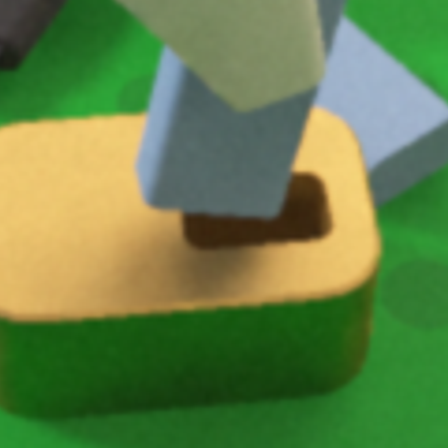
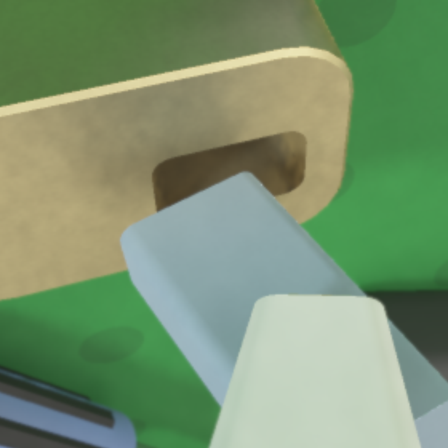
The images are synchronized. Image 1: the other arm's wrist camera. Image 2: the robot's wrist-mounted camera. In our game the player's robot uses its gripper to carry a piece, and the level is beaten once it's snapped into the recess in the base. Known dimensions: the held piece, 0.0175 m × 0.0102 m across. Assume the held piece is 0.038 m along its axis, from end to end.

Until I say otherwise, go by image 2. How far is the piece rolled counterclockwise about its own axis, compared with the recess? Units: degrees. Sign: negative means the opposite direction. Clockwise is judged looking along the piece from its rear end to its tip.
+2
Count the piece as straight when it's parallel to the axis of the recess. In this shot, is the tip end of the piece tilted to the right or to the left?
It's tilted to the left.
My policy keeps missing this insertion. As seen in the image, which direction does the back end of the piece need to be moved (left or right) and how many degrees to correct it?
Left, 15 degrees
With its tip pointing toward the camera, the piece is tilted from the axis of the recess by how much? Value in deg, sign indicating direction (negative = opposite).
-8
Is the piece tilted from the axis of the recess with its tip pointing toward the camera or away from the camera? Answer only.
Away
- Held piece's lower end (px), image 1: (206, 188)
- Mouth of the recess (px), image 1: (255, 210)
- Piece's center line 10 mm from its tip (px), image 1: (225, 123)
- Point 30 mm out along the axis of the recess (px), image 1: (262, 39)
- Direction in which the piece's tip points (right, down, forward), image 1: [-0.23, 0.72, 0.66]
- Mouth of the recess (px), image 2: (231, 176)
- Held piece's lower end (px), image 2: (193, 229)
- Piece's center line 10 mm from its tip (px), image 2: (236, 281)
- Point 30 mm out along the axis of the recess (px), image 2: (312, 389)
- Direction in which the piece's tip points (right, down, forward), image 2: [-0.54, -0.59, 0.60]
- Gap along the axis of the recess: 5.8 mm
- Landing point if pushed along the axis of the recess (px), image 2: (180, 192)
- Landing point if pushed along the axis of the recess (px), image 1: (206, 218)
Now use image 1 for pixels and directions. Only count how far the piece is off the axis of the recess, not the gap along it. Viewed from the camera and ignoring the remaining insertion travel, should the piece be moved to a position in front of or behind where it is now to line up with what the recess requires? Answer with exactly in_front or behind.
behind
